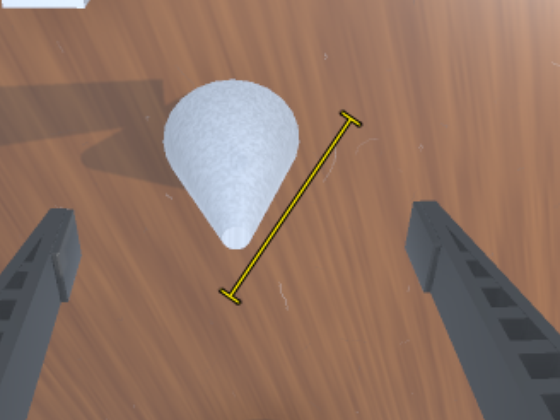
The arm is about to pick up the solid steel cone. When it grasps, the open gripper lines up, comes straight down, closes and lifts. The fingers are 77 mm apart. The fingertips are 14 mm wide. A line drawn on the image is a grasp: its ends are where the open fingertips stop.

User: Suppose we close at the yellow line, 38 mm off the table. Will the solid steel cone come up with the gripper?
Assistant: No.
